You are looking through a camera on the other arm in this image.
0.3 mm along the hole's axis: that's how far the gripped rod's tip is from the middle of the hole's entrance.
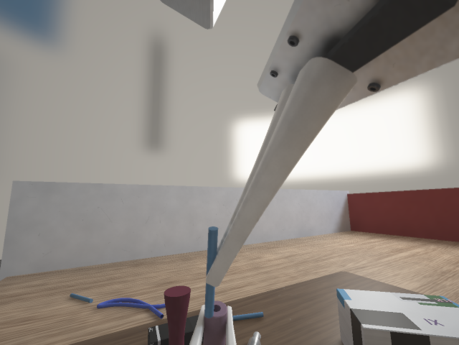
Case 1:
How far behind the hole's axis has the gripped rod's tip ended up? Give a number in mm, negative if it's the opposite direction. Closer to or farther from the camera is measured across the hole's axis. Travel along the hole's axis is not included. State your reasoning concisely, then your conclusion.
Tip at (208, 314), hole at (216, 308)
Gap along the axis ≈ 0.3 mm
Pushed straight in, it lands at (208, 314)
Its miss has a component of 6.6 px toward the viewer
Scale that way ≈ 1.3 px/mm
Offset = 6.6 / 1.3 = 5.1 mm
Answer: -5.1
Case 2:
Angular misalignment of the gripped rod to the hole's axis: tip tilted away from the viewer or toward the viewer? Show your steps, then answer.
If it were straight, the gripped rod would be seen about 50° from end-on
It's seen about 47° from end-on
Its tail end leans 50 - 47 = 3° toward the viewer, so its tip points away from the viewer
Answer: Away
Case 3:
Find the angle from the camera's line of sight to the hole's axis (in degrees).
51
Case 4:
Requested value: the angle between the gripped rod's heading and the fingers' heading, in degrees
24
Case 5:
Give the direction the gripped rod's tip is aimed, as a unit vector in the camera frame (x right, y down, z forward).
[-0.06, 0.99, 0.14]
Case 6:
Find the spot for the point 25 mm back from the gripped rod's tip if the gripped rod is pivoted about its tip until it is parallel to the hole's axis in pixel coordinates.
(210, 273)
